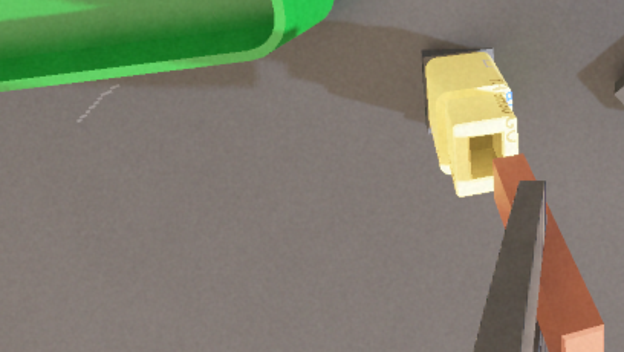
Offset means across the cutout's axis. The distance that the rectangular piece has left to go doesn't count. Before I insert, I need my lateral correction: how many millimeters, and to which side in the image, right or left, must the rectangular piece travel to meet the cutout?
2.6 mm, left
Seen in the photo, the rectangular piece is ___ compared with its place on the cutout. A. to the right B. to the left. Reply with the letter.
A
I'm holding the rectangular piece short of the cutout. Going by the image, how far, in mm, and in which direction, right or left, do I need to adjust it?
2.6 mm, left
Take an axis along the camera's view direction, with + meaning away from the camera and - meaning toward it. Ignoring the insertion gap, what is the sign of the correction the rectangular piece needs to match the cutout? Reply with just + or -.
-
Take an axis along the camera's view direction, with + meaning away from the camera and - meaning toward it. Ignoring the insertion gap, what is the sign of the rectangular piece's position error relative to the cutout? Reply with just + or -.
+
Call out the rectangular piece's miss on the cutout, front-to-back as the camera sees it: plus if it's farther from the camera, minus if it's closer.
+2.5 mm
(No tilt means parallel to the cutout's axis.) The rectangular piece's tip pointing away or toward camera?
toward
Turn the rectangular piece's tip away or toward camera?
away
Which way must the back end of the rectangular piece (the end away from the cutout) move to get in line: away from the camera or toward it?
Toward it
